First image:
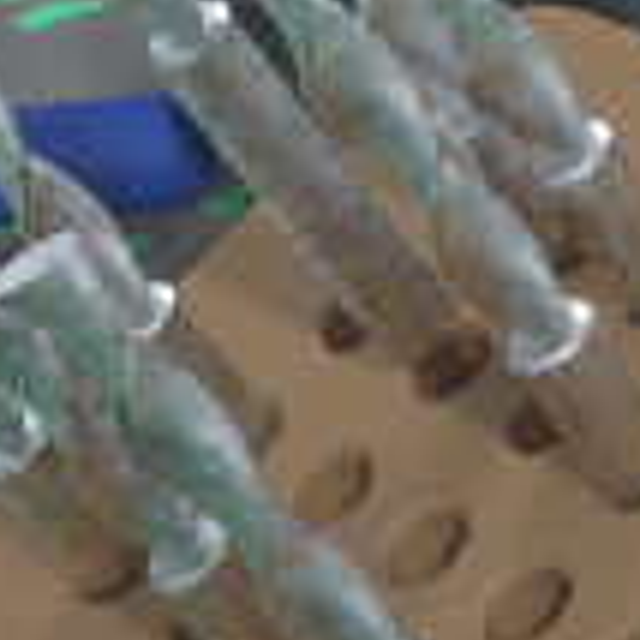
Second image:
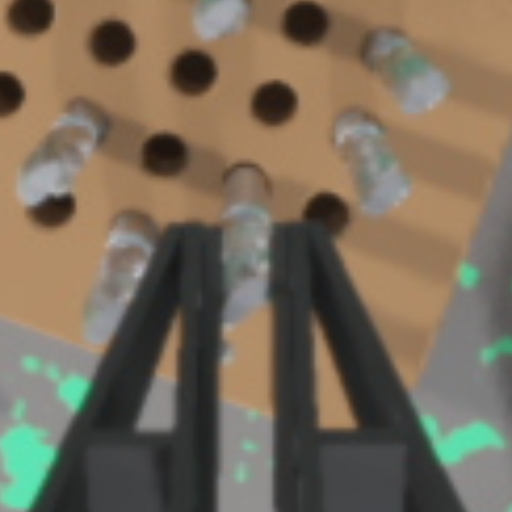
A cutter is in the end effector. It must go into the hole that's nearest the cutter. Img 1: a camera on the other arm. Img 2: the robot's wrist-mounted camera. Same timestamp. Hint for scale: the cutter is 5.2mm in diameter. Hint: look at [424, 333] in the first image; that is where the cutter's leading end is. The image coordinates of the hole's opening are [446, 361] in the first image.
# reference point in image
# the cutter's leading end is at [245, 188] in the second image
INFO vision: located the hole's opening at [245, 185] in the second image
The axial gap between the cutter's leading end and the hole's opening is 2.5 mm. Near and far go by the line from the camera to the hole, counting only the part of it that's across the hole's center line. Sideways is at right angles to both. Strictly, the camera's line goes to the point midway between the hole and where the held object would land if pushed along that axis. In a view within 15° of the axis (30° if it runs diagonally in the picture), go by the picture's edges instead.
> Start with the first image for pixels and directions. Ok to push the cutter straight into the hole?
Yes. It's lined up and straight, so push it straight in.
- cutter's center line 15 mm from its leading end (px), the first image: [287, 160]
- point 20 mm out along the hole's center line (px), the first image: [263, 130]
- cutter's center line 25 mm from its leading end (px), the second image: [245, 228]
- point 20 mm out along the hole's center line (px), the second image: [245, 215]
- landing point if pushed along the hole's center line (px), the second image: [245, 185]
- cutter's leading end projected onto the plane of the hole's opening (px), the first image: [446, 361]

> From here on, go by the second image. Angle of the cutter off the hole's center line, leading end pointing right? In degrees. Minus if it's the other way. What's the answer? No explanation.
0.0

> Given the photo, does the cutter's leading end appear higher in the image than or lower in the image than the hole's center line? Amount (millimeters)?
0.0 mm
